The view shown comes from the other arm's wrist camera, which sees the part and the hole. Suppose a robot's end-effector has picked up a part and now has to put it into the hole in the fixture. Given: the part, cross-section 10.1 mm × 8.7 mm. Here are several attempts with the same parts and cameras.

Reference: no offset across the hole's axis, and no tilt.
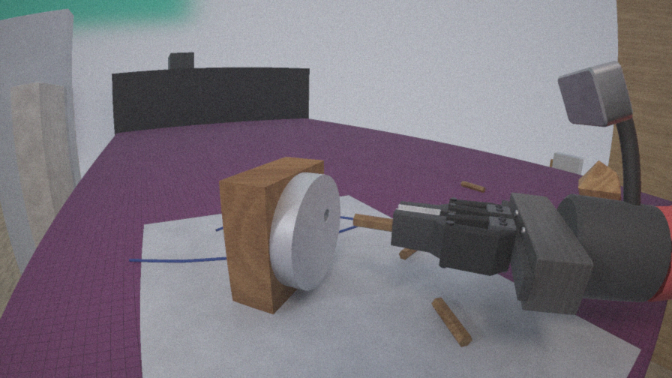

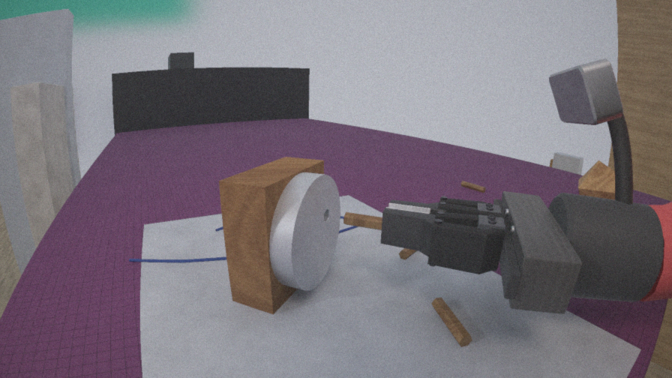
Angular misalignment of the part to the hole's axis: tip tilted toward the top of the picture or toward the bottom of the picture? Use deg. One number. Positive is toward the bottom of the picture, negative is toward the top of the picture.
0
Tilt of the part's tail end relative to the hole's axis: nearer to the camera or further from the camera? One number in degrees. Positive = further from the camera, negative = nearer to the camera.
0
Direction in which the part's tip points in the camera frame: [-0.93, -0.12, 0.34]
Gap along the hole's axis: 1.5 cm

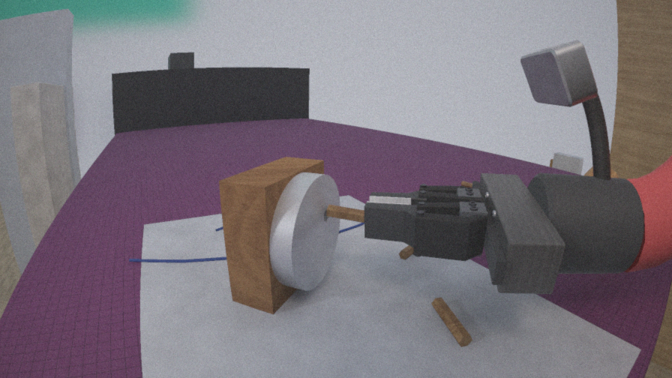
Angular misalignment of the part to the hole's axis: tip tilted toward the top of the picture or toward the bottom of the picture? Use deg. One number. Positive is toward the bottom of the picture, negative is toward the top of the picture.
-1
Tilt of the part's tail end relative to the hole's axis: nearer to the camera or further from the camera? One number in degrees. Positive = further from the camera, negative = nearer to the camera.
1
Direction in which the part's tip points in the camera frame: [-0.93, -0.14, 0.33]
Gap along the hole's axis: 0.2 cm

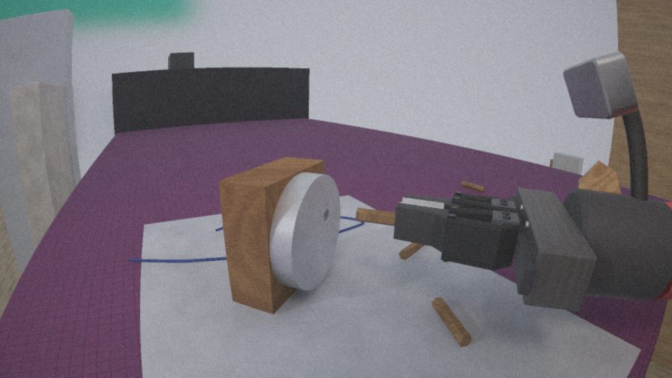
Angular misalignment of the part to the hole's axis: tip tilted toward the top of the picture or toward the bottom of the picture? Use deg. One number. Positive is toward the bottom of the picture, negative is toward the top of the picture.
1
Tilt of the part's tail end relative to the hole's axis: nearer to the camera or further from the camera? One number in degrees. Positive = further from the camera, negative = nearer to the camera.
3
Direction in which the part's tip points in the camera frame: [-0.95, -0.11, 0.29]
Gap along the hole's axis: 2.4 cm

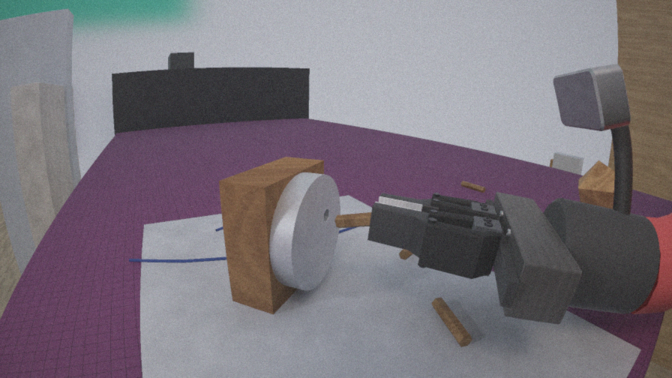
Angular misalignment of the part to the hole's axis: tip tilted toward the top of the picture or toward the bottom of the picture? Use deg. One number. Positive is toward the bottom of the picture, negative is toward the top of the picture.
11
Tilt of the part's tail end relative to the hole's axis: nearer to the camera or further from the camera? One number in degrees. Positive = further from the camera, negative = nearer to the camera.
-15
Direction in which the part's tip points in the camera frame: [-0.84, 0.11, 0.54]
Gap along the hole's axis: 1.2 cm

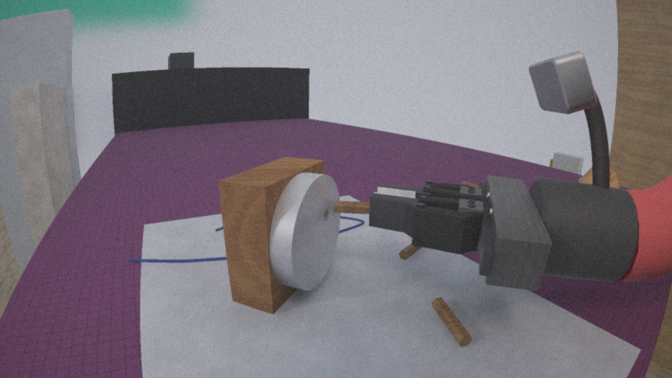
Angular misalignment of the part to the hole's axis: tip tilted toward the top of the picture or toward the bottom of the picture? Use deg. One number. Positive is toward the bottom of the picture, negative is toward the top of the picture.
6
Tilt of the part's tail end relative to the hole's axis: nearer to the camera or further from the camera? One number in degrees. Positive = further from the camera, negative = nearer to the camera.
16
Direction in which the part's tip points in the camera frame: [-1.00, -0.04, 0.06]
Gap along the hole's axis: 0.3 cm
